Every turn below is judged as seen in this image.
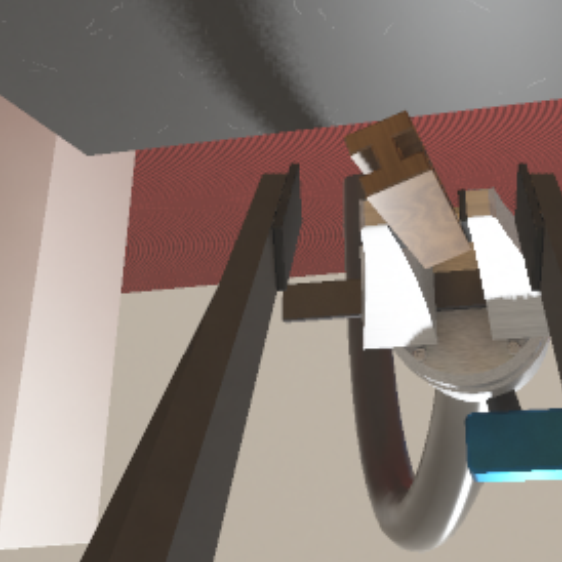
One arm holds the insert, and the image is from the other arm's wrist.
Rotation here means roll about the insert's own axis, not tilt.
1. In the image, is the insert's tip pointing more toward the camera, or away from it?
Toward
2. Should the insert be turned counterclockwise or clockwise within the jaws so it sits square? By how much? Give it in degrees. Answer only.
18° clockwise
